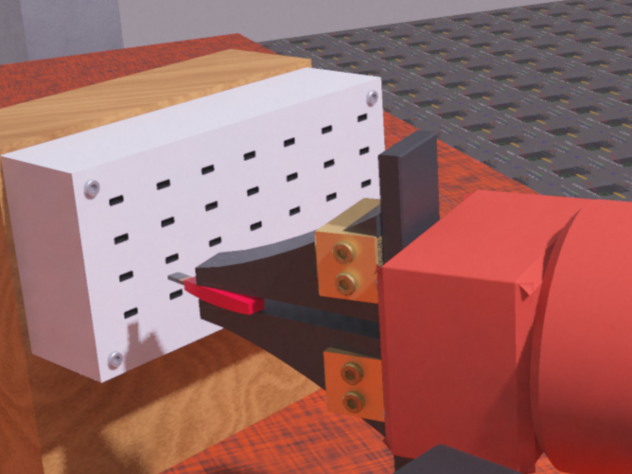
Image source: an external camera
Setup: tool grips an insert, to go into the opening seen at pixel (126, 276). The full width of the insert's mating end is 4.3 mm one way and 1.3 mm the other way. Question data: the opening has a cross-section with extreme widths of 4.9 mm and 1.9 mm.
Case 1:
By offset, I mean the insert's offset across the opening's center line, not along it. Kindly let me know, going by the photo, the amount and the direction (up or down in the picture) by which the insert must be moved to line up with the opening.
Down, 4 mm

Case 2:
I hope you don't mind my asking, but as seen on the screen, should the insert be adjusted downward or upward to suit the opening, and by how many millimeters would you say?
Downward, 4 mm

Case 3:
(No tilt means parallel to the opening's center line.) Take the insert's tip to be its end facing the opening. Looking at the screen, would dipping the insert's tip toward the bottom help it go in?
Yes
